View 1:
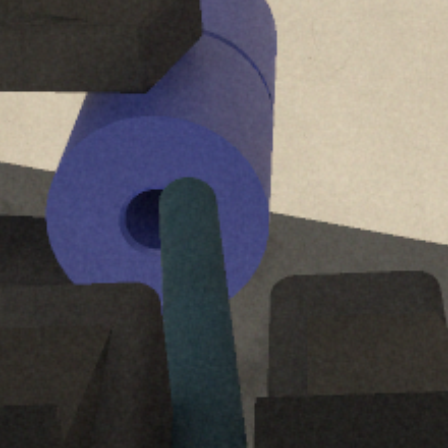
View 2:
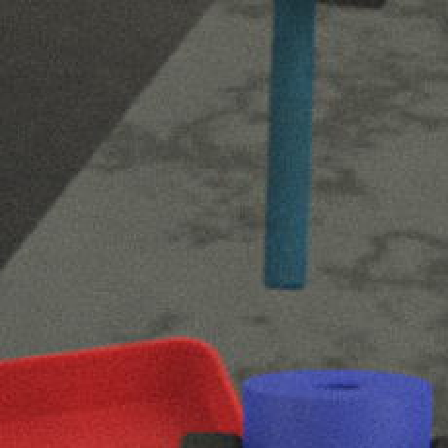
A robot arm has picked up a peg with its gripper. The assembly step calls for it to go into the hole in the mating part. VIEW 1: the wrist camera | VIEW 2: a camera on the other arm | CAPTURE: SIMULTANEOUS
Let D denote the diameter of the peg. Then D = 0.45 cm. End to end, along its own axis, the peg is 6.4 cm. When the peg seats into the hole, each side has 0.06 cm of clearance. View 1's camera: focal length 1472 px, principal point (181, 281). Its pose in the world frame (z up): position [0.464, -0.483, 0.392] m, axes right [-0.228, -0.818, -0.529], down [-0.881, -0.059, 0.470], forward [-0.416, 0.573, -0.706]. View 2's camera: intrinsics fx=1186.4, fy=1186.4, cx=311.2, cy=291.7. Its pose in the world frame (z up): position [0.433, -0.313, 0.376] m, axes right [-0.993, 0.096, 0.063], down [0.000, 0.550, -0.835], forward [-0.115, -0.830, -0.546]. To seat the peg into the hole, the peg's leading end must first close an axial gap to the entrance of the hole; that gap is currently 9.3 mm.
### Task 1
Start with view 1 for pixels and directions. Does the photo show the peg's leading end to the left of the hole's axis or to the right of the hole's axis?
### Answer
Right

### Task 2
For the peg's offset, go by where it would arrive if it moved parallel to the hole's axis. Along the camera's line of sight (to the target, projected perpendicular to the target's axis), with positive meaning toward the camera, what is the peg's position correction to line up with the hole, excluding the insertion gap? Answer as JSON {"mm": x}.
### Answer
{"mm": -6.5}

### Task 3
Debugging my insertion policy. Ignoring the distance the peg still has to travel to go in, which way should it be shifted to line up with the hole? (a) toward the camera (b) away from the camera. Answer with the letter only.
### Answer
b

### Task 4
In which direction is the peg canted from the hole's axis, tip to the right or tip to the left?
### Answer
Left

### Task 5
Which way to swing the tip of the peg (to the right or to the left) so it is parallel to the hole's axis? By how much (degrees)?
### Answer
Right, 6°
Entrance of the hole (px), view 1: (157, 221)
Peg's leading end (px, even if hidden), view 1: (187, 201)
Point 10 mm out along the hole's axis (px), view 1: (146, 272)
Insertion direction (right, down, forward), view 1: [0.07, -0.44, 0.89]
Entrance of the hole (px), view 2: (336, 383)
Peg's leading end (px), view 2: (284, 289)
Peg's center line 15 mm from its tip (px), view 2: (289, 147)
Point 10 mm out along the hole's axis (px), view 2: (337, 286)
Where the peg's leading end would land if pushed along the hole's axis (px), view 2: (283, 377)
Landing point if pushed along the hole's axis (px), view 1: (195, 158)

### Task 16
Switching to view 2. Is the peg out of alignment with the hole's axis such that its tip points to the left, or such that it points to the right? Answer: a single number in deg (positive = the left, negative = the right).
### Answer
1

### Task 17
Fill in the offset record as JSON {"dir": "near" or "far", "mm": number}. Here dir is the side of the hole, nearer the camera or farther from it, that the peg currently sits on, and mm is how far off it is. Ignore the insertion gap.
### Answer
{"dir": "far", "mm": 3.9}
